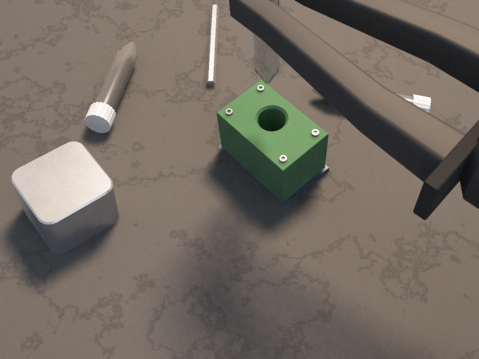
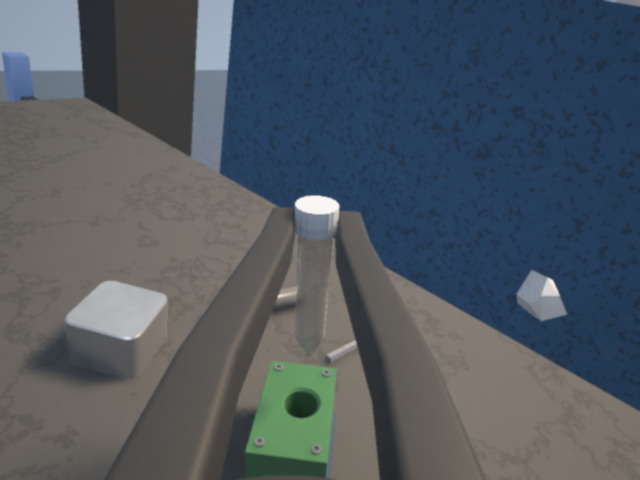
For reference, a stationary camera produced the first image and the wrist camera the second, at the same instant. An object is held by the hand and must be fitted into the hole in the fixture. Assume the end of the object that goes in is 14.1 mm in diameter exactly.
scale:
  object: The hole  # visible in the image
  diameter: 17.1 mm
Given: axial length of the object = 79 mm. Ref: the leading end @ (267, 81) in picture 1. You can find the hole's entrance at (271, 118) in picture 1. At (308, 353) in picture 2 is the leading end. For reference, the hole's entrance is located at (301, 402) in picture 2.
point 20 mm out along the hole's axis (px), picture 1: (271, 97)
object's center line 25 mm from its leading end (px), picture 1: (266, 51)
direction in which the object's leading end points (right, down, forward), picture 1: [0.06, 0.52, 0.85]
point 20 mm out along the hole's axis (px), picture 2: (302, 373)
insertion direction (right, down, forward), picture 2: [-0.06, 0.87, 0.48]
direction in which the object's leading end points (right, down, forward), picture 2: [-0.06, 0.87, 0.48]
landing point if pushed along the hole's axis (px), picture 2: (306, 395)
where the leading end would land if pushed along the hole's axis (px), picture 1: (268, 112)

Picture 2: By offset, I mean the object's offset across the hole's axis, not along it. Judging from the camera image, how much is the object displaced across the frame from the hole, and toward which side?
2 mm toward the right

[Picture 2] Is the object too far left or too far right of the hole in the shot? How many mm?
Right, 2 mm

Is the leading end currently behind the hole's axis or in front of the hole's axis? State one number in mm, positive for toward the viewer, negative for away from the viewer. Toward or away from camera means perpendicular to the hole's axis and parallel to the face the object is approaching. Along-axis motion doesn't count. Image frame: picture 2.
-5
